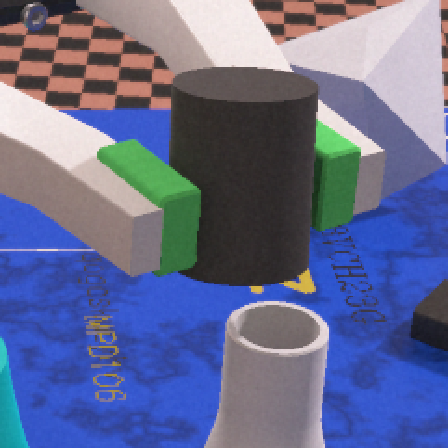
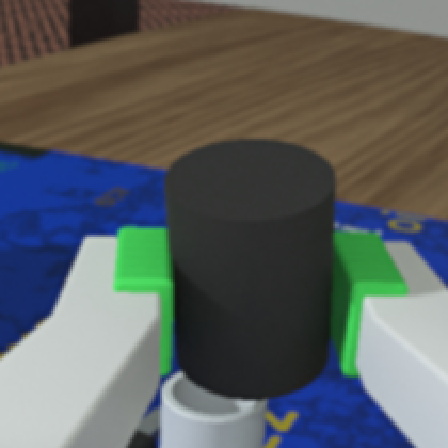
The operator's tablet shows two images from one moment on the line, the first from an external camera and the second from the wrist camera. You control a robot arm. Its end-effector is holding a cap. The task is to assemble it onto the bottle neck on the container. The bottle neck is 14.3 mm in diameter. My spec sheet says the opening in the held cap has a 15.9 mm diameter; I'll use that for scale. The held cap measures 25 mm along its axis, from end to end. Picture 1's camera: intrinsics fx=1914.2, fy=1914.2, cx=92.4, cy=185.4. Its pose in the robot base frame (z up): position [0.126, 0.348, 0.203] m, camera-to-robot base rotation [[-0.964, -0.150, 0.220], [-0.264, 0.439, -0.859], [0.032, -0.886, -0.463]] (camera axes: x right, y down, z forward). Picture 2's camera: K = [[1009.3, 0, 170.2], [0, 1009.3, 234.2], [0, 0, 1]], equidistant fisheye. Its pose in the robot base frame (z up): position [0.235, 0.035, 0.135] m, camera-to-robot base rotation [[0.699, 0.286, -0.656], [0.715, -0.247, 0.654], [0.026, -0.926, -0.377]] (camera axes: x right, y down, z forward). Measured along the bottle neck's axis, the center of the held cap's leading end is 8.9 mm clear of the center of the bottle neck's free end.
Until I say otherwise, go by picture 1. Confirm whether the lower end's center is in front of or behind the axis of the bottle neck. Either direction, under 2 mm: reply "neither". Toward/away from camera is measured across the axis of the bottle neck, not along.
neither

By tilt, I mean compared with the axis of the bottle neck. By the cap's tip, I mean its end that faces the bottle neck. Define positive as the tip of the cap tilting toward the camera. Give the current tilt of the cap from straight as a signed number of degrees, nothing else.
10

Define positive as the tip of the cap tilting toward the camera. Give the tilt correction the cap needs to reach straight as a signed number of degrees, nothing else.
-10

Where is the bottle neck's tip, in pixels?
(277, 326)

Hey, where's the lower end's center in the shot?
(236, 262)

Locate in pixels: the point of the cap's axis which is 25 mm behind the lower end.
(244, 85)

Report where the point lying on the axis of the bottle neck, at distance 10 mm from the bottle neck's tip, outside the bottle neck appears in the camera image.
(283, 264)

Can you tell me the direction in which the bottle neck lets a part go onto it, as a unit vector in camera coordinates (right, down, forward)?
[-0.03, 0.89, 0.46]

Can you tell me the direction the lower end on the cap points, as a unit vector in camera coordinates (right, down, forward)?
[-0.02, 0.96, 0.29]

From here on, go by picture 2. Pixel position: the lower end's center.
(252, 352)

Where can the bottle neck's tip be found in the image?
(214, 391)

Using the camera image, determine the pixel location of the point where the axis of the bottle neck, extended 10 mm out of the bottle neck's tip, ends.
(218, 326)

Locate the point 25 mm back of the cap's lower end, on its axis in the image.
(250, 178)

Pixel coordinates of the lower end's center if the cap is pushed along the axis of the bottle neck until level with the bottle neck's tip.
(248, 411)

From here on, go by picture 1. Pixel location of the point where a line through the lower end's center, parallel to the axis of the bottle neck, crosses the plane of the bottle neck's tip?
(232, 318)

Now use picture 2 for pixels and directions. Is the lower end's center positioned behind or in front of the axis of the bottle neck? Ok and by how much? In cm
in front, 0.4 cm

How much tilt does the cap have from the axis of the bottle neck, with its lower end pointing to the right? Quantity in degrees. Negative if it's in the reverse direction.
4

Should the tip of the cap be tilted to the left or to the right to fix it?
The tip should be tilted to the left.
